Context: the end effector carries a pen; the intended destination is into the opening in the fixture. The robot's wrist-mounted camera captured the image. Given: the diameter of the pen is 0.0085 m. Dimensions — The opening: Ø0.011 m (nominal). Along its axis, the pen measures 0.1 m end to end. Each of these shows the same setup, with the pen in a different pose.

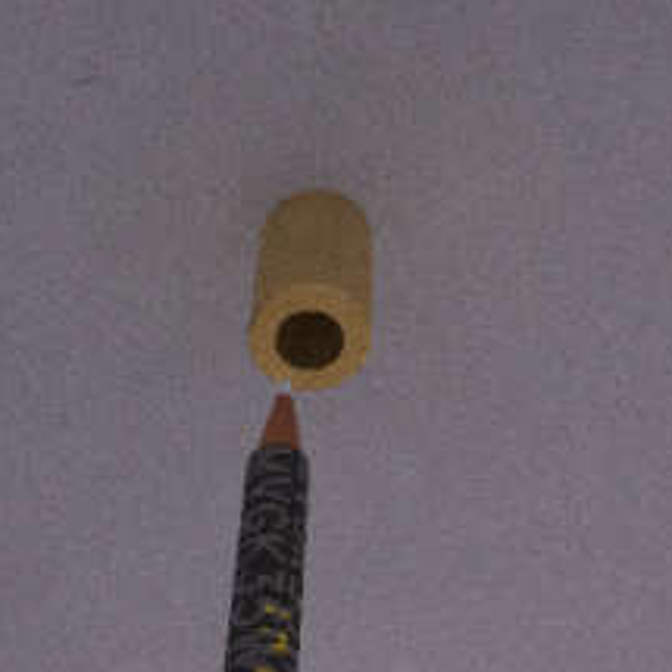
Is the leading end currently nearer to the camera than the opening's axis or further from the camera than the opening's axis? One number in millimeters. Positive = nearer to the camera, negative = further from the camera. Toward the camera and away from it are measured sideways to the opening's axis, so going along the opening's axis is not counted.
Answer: 4.3

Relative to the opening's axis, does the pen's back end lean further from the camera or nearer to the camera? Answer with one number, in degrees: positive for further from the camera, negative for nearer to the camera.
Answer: 0.0

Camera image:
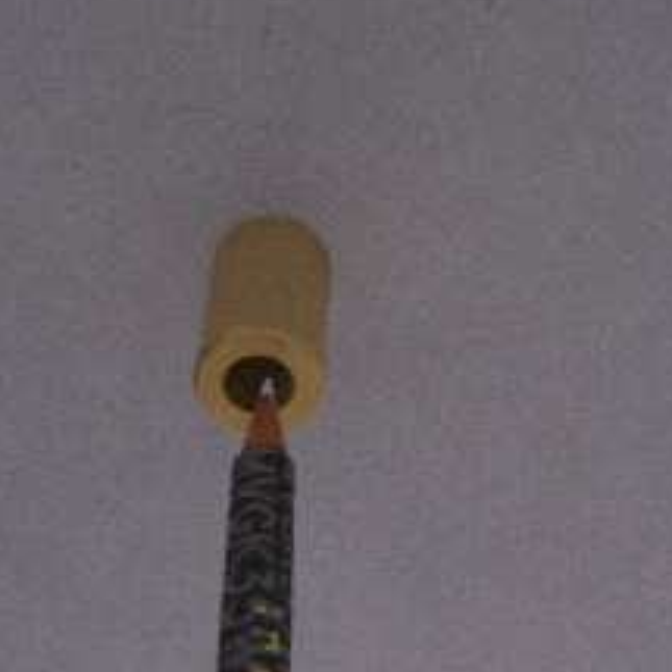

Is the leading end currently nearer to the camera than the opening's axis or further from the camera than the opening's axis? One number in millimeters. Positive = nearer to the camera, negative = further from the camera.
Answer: 2.4

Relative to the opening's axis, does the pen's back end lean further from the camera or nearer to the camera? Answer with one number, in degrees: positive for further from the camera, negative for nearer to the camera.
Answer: -3.2

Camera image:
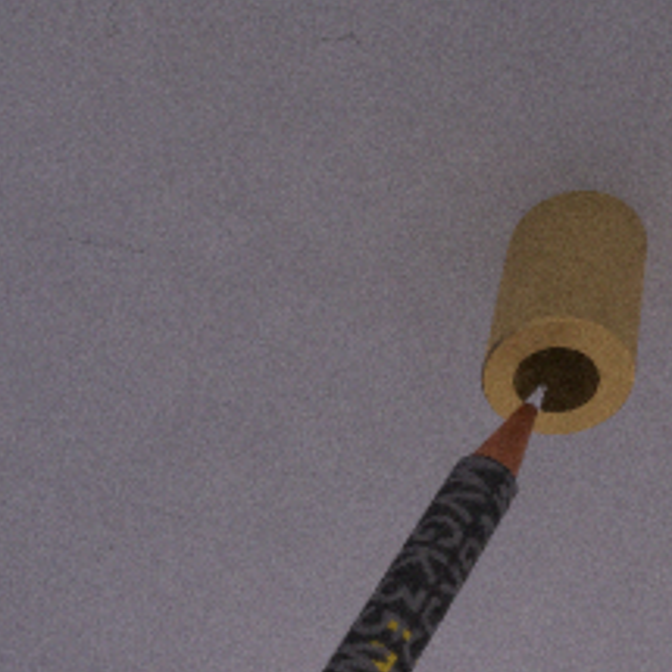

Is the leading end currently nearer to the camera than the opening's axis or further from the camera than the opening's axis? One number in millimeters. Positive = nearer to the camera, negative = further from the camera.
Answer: -1.1
